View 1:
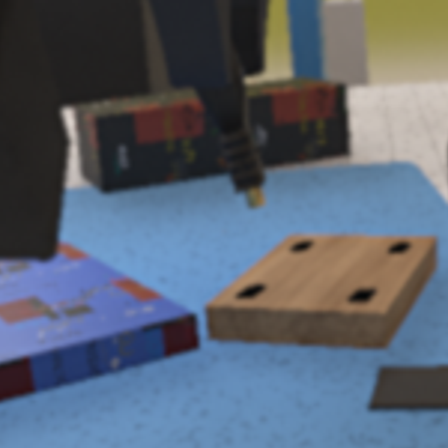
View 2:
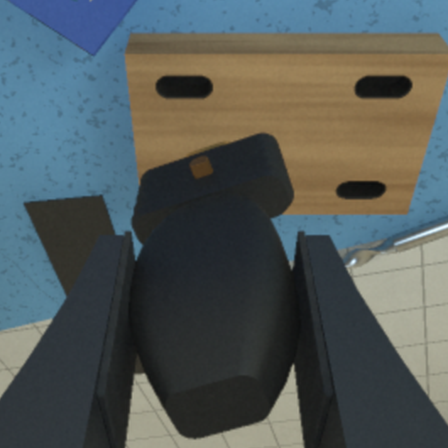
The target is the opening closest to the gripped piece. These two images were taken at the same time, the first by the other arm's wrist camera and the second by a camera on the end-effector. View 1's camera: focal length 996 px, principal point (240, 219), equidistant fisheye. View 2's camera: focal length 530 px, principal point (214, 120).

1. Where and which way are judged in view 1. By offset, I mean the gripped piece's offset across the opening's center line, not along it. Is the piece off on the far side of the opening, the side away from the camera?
Yes
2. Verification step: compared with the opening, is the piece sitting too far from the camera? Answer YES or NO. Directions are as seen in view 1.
YES
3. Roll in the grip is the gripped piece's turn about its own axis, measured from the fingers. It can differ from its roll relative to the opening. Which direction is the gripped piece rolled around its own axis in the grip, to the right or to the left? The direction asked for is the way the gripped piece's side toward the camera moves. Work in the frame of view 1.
right
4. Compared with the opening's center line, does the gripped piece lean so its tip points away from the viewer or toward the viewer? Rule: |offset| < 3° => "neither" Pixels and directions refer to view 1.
toward
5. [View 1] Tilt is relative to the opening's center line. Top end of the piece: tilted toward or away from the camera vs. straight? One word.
away
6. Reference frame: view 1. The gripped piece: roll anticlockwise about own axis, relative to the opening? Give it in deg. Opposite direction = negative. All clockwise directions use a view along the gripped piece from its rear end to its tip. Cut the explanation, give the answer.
19
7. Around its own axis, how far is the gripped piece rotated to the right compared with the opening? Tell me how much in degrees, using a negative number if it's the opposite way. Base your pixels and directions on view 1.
19
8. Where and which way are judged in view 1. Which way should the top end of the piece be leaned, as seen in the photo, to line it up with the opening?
Right
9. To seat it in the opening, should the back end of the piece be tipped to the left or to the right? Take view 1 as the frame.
right
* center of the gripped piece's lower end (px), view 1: (257, 205)
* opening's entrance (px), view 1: (251, 291)
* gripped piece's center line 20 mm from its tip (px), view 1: (235, 133)
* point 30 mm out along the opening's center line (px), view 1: (241, 181)
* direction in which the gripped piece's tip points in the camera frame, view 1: [0.29, 0.95, 0.12]
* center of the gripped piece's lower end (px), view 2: (210, 156)
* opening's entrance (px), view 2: (184, 87)
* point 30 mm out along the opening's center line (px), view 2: (176, 178)
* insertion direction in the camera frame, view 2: [0.00, -0.58, 0.82]
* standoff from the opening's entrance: 22.1 mm
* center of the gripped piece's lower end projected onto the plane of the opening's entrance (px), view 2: (211, 93)
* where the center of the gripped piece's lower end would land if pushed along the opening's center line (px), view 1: (264, 284)
